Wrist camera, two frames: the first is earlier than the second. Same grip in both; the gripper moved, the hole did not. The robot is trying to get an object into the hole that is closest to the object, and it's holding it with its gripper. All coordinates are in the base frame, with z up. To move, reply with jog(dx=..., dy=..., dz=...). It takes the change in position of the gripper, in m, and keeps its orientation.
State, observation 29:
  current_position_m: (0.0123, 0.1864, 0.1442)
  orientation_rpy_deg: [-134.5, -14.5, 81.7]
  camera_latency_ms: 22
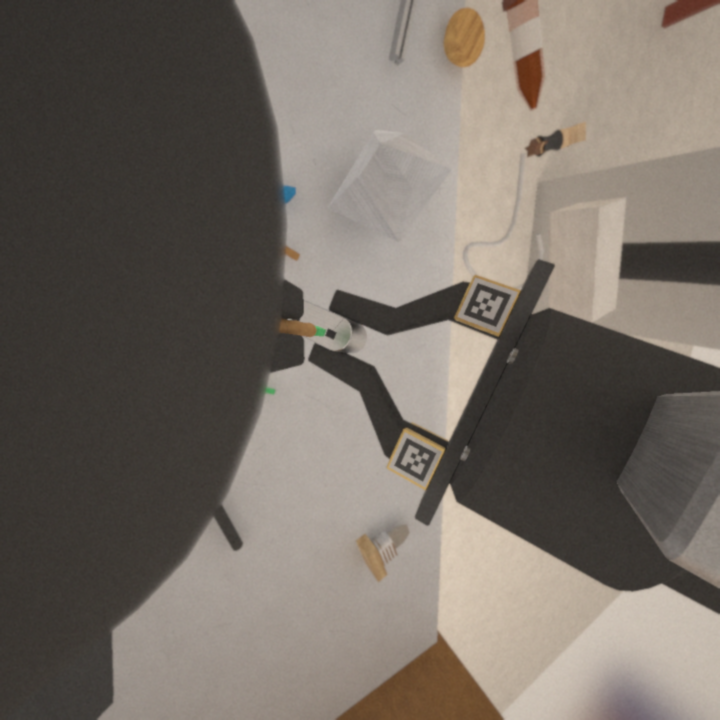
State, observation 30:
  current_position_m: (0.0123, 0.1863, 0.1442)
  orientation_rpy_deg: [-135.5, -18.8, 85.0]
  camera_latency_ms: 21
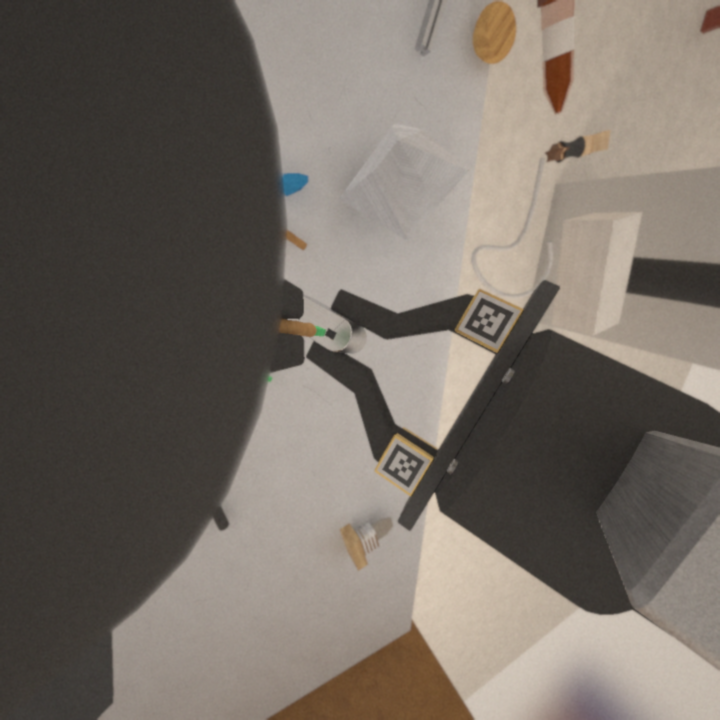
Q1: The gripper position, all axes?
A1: (0.0123, 0.1863, 0.1442)
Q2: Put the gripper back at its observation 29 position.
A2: jog(dx=0.0000, dy=0.0001, dz=0.0000)
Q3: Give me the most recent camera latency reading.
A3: 21 ms
